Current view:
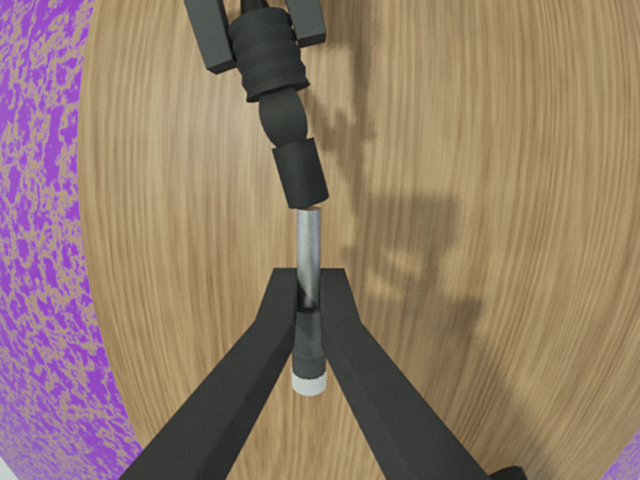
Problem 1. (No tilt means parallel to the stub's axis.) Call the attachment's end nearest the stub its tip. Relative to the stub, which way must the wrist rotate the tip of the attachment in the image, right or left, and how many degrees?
Left, 16 degrees
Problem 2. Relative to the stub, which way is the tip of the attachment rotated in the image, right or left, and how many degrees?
Right, 16 degrees
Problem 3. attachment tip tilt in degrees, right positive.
16
